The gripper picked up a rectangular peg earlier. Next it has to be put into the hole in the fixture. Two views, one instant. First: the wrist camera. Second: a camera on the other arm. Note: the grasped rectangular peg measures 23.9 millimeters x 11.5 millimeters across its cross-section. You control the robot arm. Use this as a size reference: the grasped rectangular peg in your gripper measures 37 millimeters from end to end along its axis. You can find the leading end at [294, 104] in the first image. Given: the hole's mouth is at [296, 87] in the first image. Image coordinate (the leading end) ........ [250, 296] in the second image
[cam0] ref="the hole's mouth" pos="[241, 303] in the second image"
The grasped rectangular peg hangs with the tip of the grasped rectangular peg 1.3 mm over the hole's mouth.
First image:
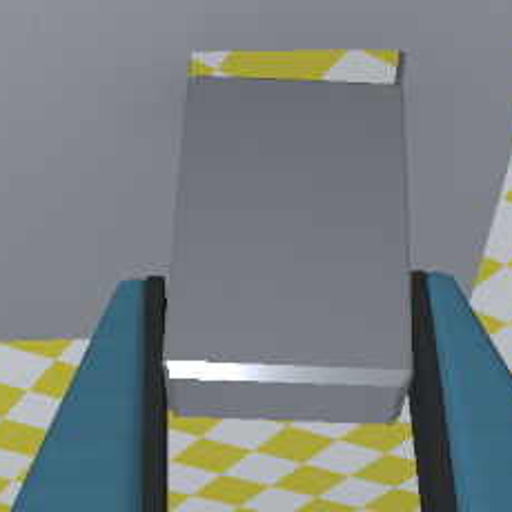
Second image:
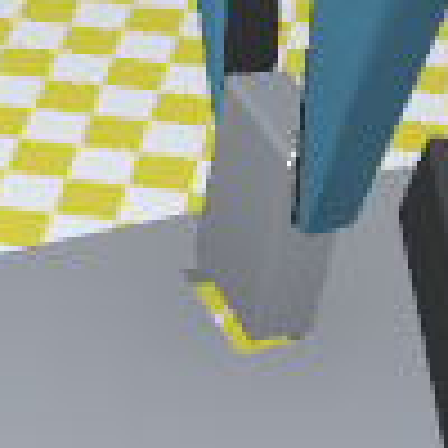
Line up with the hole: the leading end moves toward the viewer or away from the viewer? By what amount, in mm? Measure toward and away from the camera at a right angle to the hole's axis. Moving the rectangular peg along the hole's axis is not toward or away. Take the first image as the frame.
1.4 mm toward

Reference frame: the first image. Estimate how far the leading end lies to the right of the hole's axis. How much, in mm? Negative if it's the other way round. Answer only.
-0.4

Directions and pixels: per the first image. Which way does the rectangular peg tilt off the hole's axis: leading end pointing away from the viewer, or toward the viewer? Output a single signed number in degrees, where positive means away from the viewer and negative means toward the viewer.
-4

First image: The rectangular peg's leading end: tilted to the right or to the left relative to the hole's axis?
right
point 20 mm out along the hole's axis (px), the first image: [306, 224]
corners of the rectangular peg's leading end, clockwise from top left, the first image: [195, 73], [395, 82], [386, 135], [198, 127]
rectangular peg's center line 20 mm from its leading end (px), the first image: [289, 251]
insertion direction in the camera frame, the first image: [-0.05, -0.86, 0.51]
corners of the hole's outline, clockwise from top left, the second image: [180, 270], [243, 256], [304, 338], [239, 354]
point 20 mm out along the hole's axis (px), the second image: [248, 204]
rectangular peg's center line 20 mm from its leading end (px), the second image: [271, 199]
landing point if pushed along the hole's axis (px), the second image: [250, 302]
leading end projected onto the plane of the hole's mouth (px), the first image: [293, 96]

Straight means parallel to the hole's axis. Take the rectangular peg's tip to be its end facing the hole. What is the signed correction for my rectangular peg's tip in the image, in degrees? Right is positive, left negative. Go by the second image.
6°

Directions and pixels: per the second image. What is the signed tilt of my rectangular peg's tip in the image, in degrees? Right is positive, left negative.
-6°
